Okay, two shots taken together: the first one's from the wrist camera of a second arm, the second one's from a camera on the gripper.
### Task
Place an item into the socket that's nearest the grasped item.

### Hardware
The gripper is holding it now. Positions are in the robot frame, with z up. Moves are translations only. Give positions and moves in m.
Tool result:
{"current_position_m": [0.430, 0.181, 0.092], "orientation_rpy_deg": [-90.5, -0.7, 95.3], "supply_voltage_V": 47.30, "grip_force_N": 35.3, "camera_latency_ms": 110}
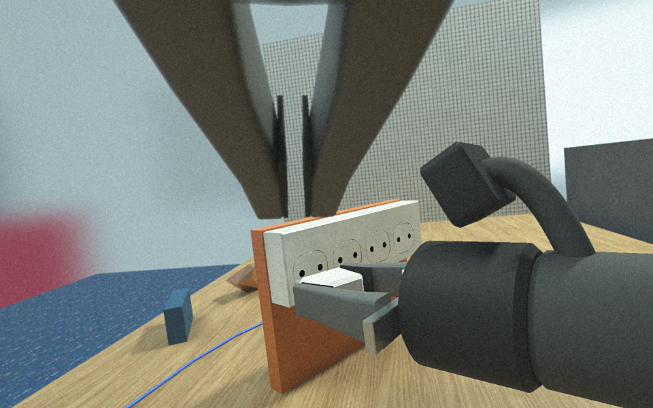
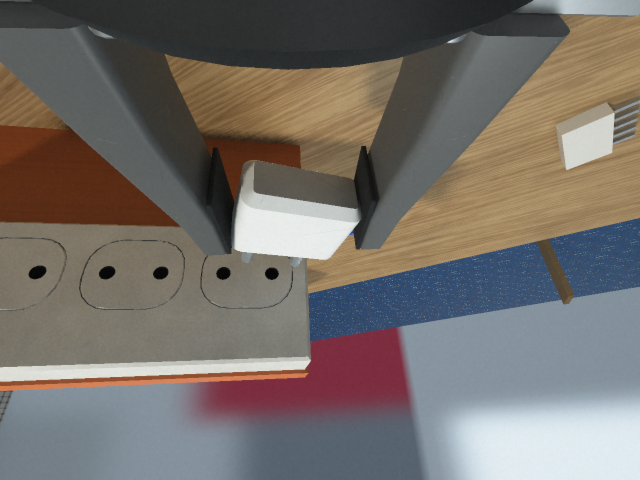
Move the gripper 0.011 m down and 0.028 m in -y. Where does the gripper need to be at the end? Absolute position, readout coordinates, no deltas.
[0.430, 0.153, 0.081]
